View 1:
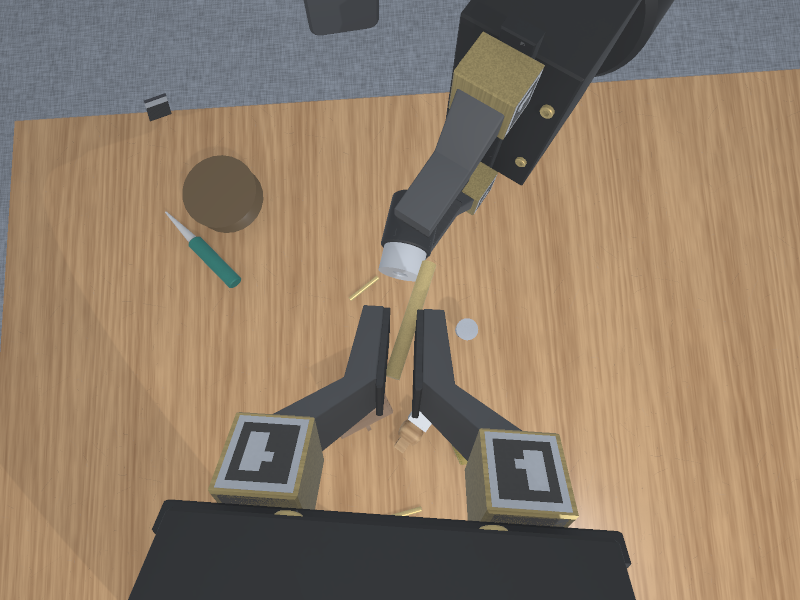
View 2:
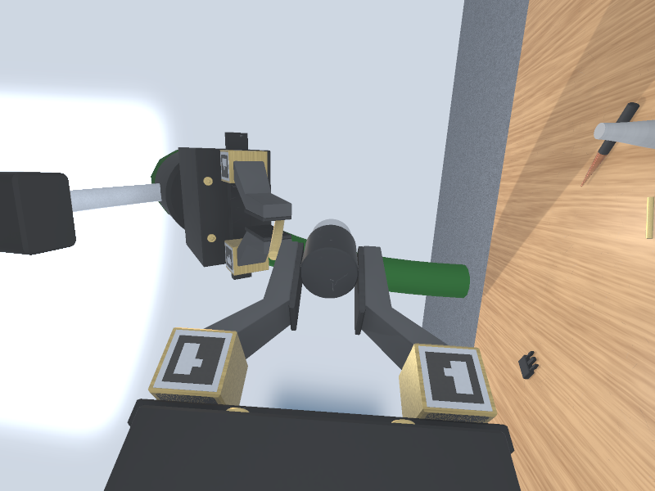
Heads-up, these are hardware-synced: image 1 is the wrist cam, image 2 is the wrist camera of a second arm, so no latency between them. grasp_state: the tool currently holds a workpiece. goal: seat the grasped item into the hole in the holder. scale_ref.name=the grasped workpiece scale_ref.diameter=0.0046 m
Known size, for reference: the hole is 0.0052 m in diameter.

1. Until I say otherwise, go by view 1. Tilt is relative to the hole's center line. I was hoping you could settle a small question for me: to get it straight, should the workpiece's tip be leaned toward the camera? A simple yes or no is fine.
Yes
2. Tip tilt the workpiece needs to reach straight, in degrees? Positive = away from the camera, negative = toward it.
-5°
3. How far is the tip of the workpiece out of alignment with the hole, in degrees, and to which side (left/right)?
5 degrees, right
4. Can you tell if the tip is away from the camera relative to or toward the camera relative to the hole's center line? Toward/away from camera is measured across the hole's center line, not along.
Toward
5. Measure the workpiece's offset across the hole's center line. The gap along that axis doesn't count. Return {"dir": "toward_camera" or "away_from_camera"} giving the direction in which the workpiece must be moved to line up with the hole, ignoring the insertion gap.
{"dir": "away_from_camera"}
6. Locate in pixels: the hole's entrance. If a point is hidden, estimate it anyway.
(399, 274)
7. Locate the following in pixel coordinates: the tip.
(429, 263)
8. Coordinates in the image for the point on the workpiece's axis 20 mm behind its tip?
(409, 323)
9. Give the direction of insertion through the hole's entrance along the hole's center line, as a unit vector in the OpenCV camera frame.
[0.23, -0.96, 0.18]
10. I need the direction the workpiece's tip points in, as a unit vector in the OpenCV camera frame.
[0.31, -0.91, 0.26]
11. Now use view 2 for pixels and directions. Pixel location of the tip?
(273, 255)
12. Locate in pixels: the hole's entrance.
(331, 237)
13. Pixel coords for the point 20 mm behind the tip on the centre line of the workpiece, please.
(277, 232)
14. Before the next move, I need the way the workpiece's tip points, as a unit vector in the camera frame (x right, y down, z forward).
[0.04, 0.50, -0.86]
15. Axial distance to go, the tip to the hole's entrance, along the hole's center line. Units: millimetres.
0.4 mm
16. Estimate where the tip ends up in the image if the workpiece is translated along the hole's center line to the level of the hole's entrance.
(273, 256)
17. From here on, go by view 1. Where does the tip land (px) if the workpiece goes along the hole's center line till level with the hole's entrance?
(429, 262)
